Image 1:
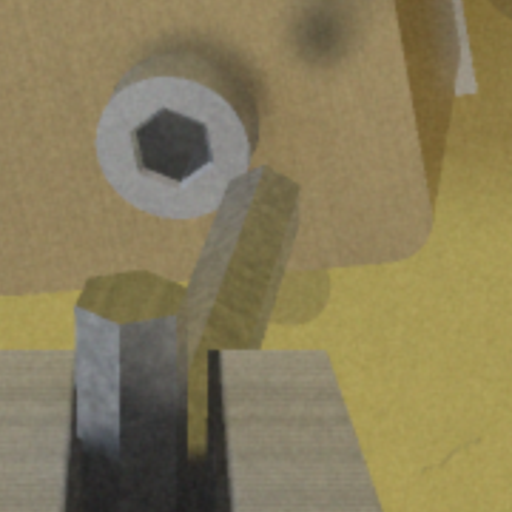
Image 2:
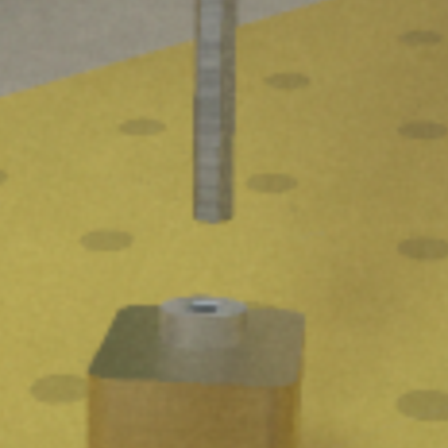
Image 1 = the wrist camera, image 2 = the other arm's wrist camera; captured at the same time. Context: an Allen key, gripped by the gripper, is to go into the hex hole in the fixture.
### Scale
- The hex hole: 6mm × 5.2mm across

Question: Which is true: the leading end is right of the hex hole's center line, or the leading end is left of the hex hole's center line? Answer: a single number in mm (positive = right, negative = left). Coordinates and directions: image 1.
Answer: 7.7
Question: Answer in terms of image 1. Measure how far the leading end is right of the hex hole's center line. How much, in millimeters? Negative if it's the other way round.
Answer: 7.7
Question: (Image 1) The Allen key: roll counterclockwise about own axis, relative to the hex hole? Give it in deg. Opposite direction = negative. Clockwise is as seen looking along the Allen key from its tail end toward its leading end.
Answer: -11
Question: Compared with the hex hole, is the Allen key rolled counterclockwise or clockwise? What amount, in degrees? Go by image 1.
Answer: Clockwise, 11°
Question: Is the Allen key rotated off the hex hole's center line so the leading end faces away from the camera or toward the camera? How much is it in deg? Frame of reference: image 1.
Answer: Away, 1°
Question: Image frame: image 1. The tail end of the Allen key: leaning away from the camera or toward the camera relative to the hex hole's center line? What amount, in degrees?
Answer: Toward, 1°
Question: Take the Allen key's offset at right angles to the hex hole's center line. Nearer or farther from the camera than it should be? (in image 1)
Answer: nearer
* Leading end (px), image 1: [265, 199]
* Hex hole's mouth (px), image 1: [172, 148]
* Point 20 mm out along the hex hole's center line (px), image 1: [115, 275]
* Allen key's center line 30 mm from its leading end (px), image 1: [186, 422]
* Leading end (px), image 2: [212, 219]
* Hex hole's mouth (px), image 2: [203, 306]
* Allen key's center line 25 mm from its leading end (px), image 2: [215, 35]
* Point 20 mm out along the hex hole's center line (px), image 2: [209, 160]
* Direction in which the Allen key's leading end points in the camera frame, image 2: [0.05, 0.93, 0.36]
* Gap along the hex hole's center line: 10.2 mm
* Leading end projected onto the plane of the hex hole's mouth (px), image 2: [209, 291]
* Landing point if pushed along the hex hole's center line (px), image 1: [286, 138]
